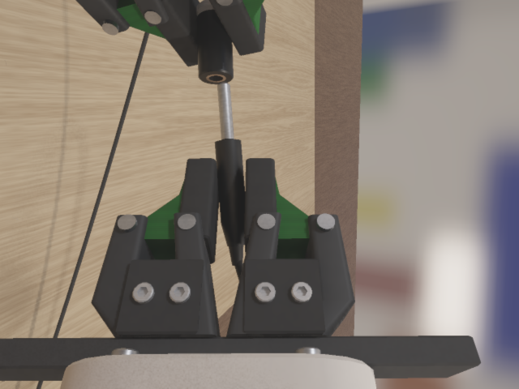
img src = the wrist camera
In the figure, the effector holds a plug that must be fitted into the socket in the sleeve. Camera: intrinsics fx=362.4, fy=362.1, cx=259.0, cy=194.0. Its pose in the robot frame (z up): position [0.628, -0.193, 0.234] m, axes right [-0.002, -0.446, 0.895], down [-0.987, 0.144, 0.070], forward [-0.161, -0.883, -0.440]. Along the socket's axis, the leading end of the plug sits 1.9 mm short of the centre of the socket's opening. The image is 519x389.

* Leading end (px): [223, 83]
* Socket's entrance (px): [216, 78]
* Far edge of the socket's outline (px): [216, 81]
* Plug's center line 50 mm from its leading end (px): [235, 245]
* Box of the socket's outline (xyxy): [208, 75, 223, 81]
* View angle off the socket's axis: 67°
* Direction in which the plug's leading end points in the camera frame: [-0.08, -1.00, 0.02]
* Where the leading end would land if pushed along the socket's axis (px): [223, 77]
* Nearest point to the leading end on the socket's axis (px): [216, 84]

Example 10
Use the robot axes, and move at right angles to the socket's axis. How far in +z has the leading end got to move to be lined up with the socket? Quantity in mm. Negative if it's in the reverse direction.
-2

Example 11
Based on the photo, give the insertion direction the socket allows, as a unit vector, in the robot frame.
[0.97, -0.20, -0.14]

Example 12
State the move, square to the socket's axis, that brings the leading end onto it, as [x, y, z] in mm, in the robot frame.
[-0.1, 0.9, -2.1]

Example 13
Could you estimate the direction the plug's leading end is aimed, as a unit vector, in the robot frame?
[0.98, -0.12, -0.15]

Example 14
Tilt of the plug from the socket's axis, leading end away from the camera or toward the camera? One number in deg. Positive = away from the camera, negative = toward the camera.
-4

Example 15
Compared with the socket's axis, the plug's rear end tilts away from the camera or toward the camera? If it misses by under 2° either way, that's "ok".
Away

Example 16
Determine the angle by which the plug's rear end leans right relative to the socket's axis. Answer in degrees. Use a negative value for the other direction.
3

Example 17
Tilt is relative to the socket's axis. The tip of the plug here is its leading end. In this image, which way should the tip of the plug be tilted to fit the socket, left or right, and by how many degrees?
Right, 3 degrees
